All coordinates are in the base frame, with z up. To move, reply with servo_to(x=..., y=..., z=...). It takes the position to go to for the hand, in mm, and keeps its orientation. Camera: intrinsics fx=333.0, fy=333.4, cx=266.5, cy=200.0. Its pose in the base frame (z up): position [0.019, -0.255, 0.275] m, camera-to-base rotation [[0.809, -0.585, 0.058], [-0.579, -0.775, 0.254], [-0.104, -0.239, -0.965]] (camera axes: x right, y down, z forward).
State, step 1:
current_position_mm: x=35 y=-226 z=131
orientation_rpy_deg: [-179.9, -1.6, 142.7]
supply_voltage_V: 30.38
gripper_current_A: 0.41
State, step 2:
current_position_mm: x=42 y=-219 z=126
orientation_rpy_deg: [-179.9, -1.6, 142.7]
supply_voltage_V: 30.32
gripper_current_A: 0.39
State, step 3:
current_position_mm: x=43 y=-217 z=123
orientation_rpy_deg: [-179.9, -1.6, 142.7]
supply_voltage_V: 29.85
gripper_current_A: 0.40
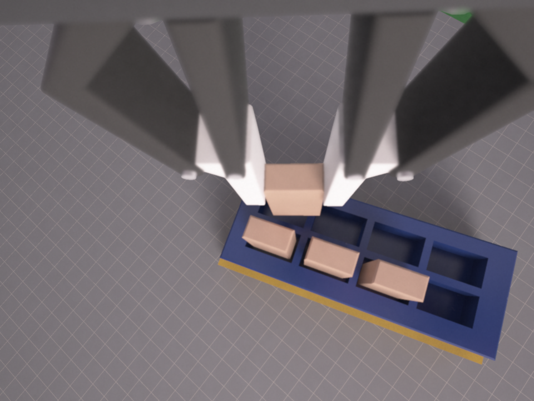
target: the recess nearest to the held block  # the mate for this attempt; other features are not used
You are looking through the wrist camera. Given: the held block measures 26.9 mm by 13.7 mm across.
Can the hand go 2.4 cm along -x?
servo_to(x=19, y=-217, z=123)
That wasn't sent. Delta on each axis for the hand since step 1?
x=8 y=9 z=-8
